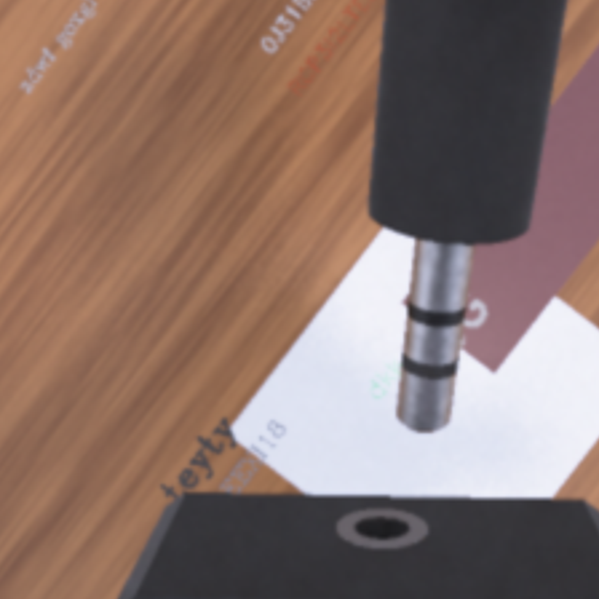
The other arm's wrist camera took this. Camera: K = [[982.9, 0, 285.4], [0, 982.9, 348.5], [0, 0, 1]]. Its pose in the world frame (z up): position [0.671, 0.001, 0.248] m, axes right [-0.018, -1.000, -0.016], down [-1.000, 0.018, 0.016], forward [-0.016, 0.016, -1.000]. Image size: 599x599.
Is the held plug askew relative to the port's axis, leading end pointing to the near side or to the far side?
far side
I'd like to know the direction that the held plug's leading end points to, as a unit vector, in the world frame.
[-0.89, 0.07, -0.45]
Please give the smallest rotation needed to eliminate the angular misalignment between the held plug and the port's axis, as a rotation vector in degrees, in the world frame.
[-1, 13, 4]
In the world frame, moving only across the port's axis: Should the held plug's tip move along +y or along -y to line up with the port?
+y
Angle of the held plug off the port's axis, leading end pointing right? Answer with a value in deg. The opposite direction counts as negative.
-5
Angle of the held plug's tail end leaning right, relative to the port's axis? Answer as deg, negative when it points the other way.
5
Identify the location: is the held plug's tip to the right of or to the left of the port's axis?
right
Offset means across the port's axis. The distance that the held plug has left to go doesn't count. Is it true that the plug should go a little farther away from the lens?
Yes
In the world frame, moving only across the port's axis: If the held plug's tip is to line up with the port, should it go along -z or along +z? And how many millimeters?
1.6 mm -z
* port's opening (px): (381, 528)
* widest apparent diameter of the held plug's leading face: 39 px
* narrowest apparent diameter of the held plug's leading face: 20 px
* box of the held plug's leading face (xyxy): [403, 413, 441, 433]
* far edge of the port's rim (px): (382, 516)
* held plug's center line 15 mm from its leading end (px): (450, 198)
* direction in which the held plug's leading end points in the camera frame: [-0.04, 0.89, 0.46]
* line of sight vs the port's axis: 65°
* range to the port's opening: 6.8 cm
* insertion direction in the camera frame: [0.02, 0.97, 0.25]
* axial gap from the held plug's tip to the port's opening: 8.0 mm
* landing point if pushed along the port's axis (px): (420, 538)
